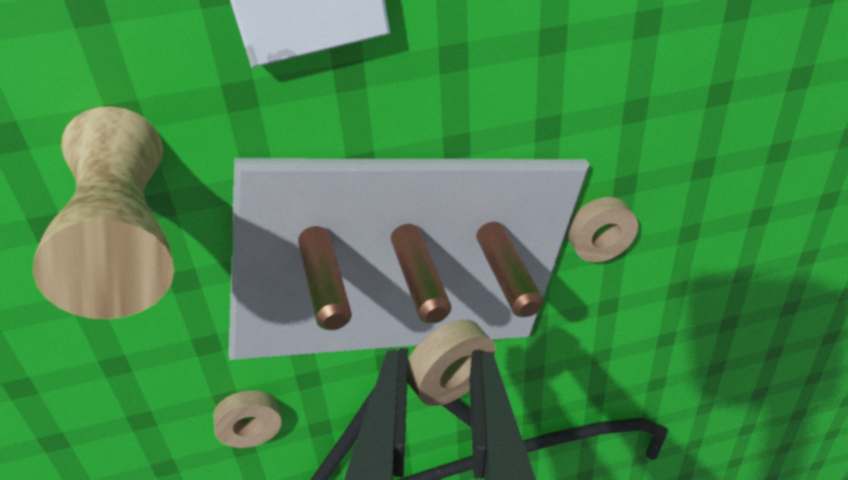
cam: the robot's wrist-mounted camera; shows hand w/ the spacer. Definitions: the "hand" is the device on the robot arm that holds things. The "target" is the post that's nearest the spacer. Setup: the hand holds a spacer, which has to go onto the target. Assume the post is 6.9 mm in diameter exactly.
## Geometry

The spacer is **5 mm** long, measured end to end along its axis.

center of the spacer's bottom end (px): (442, 353)
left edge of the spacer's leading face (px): (405, 379)
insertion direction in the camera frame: [-0.27, -0.62, 0.74]
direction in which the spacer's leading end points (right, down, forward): [-0.55, -0.59, 0.60]
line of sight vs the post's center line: 48°
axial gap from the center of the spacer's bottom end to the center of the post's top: 13 mm
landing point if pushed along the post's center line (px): (424, 304)
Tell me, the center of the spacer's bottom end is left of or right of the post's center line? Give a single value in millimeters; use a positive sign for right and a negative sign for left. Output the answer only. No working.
-2
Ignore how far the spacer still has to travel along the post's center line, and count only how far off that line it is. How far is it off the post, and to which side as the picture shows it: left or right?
2 mm to the left
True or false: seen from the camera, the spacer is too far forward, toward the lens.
True
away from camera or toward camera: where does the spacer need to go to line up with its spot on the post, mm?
away from camera, 4 mm
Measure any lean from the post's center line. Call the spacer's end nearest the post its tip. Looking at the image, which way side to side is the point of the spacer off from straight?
Left
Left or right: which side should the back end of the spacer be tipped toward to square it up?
Left
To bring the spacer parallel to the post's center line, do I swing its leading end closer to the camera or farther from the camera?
farther
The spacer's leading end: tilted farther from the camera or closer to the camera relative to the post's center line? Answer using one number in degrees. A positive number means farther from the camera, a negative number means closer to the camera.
-8
